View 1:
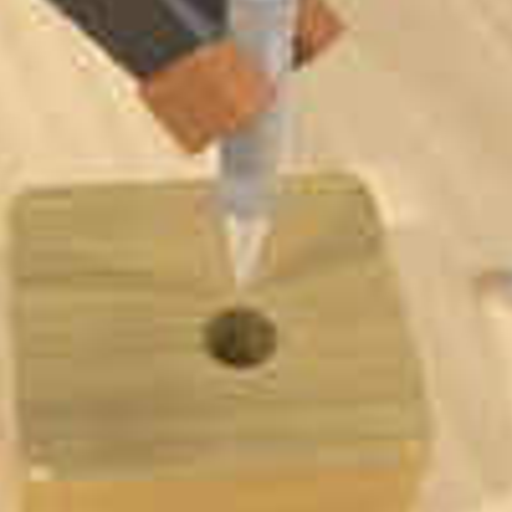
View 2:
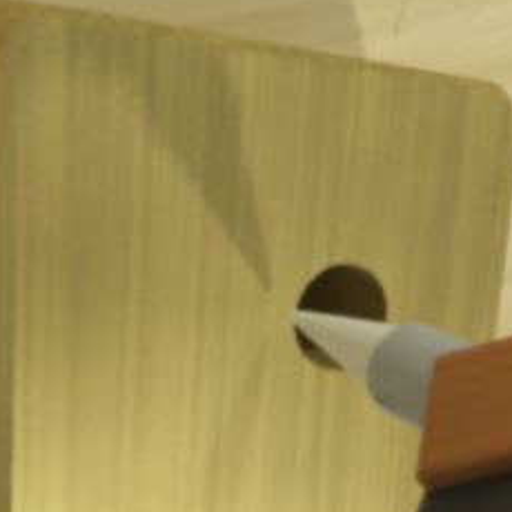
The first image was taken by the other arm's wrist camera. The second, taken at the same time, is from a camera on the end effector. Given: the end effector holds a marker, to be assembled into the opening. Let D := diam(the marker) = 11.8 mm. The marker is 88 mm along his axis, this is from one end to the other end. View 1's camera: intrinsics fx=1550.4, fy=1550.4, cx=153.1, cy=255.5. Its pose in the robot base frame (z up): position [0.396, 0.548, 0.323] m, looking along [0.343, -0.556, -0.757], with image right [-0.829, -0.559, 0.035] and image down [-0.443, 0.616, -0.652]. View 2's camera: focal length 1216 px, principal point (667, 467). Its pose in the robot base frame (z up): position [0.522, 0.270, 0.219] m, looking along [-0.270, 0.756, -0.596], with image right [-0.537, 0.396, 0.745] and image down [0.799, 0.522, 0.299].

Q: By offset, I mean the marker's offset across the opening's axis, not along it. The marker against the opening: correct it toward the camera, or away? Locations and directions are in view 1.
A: toward the camera

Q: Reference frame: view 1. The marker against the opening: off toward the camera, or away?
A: away

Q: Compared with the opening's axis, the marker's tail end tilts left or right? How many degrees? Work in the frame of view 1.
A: Left, 2°

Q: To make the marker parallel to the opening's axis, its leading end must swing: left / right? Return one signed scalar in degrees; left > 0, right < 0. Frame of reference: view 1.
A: 2

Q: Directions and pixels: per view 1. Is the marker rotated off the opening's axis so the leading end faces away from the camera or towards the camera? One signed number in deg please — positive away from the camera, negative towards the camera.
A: 0
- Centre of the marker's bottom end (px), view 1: (241, 286)
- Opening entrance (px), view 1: (240, 337)
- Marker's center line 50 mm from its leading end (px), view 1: (254, 109)
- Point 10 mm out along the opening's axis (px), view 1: (244, 306)
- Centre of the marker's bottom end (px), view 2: (291, 314)
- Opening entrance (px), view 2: (342, 317)
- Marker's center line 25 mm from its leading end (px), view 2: (401, 366)
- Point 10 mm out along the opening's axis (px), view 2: (384, 334)
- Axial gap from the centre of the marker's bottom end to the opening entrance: 3 mm
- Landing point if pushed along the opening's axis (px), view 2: (277, 309)
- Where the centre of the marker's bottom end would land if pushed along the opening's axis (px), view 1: (240, 296)

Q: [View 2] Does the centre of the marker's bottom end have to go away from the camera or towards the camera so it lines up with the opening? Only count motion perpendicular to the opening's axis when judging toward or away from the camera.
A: Away

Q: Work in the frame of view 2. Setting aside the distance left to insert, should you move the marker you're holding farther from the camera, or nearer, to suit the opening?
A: Farther
